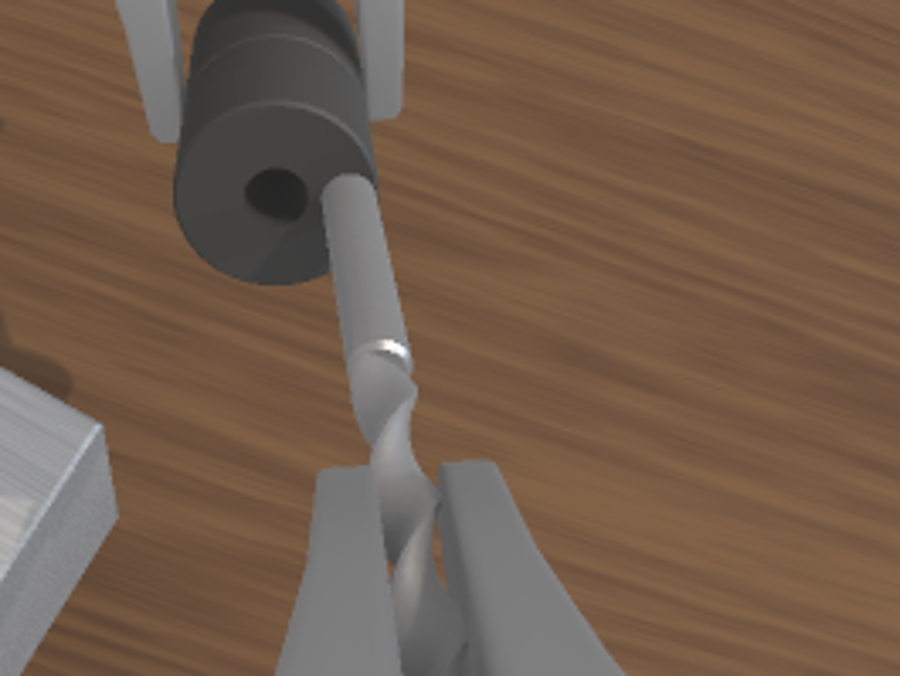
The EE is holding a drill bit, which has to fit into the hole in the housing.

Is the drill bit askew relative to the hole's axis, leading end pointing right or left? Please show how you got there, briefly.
Leading end at (348, 195)
50 mm back along its center line: (414, 550)
If it were straight, that would be at (386, 536)
The difference has a component of 27.3 px right
At about 15.4 px/mm, that's 27.3 / 15.4 = 1.8 mm
Its rear end leans asin(1.8 / 50) = 2° that way, so its leading end points left
So: Left
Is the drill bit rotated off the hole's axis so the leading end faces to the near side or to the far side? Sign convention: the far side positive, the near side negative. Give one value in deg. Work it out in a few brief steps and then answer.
Leading end at (348, 195)
50 mm back along its center line: (414, 550)
If it were straight, that would be at (386, 536)
The difference has a component of 16.6 px to the far side
At about 11.76 px/mm, that's 16.6 / 11.76 = 1.4 mm
Its rear end leans asin(1.4 / 50) = 2° that way, so its leading end points to the near side
So: -2
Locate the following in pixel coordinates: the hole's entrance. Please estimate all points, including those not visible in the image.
(275, 197)
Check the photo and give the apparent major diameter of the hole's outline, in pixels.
65 px
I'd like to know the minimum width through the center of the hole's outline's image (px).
58 px
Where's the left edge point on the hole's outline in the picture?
(243, 199)
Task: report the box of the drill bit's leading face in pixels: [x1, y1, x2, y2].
[326, 176, 369, 215]
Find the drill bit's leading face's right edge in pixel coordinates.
(369, 194)
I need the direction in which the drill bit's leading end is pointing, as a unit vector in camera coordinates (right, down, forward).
[-0.11, -0.47, 0.87]
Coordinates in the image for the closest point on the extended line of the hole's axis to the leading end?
(275, 200)
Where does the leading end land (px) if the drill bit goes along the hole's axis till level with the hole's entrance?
(347, 193)
